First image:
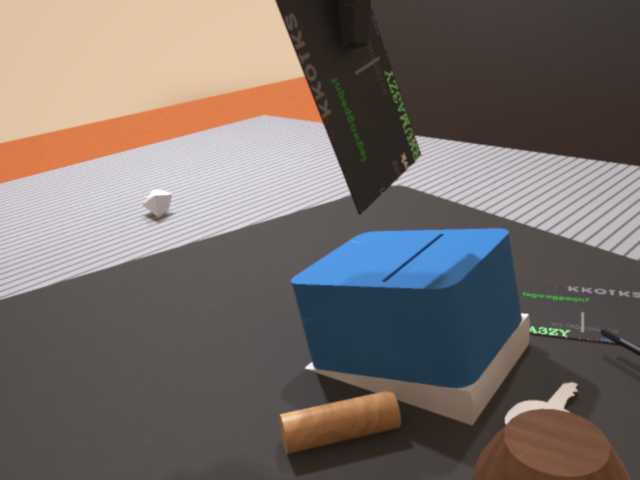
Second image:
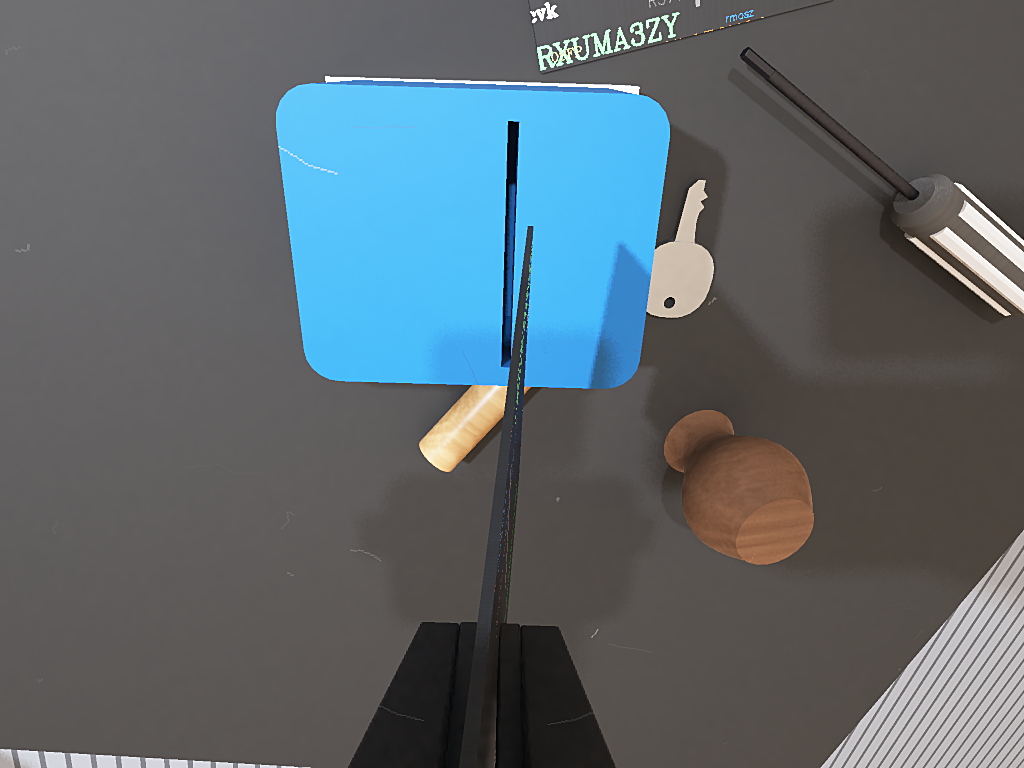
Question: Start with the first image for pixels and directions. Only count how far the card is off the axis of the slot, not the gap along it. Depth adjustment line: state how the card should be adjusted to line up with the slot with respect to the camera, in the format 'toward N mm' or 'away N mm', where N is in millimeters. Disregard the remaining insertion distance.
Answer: away 10.7 mm
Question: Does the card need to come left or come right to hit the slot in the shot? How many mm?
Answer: Right, 3.2 mm
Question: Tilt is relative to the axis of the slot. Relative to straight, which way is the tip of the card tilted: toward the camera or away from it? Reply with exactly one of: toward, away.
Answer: away
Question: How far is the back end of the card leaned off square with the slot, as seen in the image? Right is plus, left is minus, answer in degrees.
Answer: -8°
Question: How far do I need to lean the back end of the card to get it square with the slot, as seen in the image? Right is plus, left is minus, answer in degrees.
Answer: 8°
